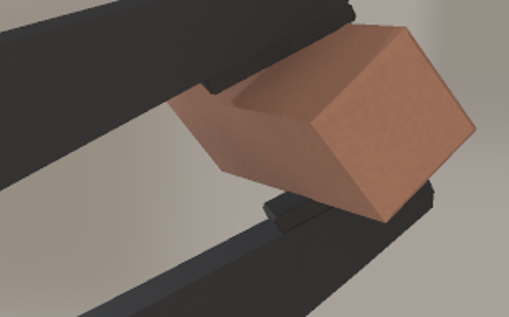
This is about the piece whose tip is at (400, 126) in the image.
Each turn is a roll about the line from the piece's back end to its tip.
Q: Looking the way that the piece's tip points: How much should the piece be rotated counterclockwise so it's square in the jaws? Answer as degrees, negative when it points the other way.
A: +11.4

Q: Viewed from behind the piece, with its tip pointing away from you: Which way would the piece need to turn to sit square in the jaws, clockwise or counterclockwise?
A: counterclockwise
